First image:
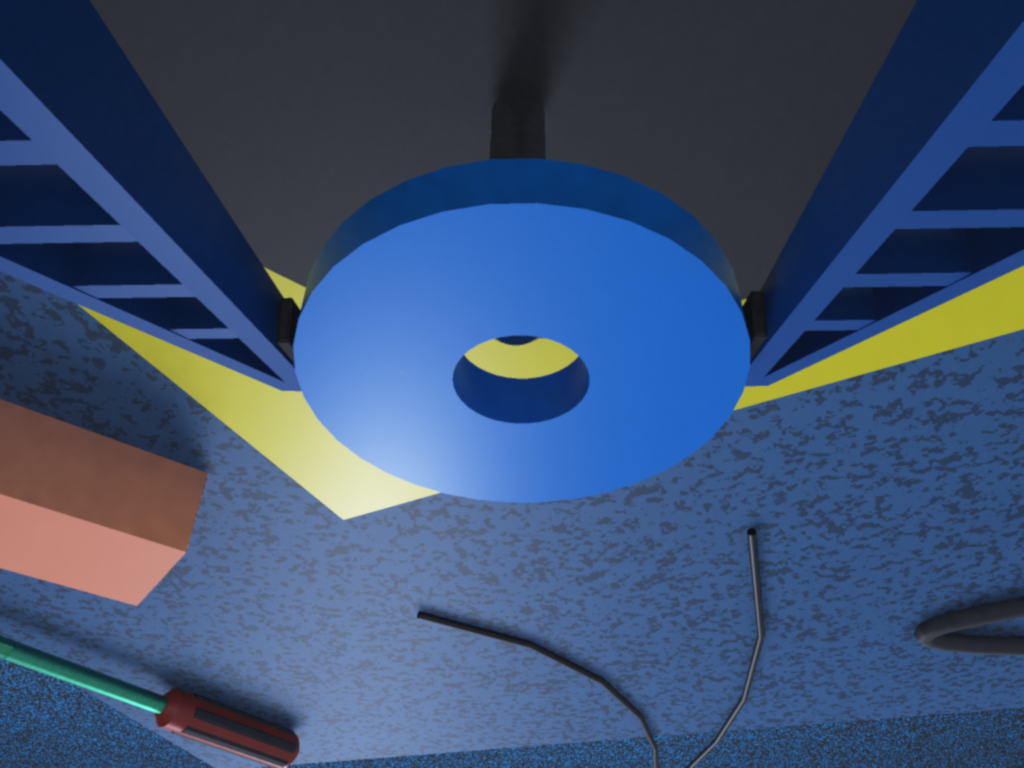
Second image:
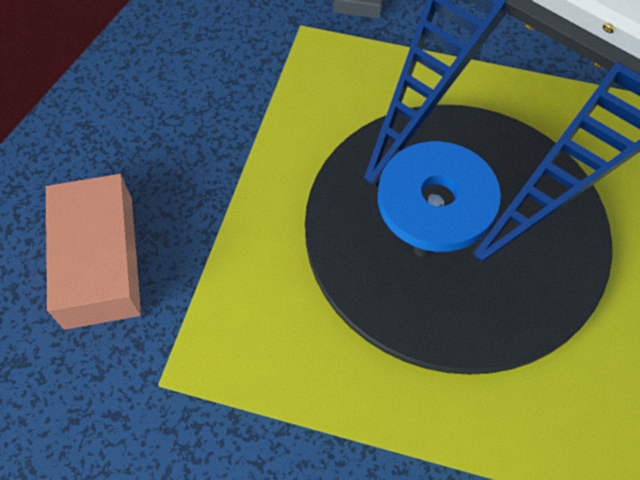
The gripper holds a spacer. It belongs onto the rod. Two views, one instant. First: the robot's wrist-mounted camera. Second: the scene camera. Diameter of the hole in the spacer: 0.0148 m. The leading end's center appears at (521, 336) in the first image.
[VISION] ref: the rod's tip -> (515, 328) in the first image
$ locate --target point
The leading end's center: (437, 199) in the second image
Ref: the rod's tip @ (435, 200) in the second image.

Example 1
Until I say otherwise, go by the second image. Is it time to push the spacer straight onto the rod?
Yes. It's lined up and straight, so guide it straight on.
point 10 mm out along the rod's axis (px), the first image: (514, 396)
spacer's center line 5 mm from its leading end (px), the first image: (521, 369)
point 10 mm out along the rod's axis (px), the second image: (438, 187)
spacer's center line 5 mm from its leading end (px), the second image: (438, 192)
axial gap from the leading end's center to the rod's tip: 1 mm
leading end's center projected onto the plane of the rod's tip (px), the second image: (436, 201)
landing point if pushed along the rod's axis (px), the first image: (521, 327)
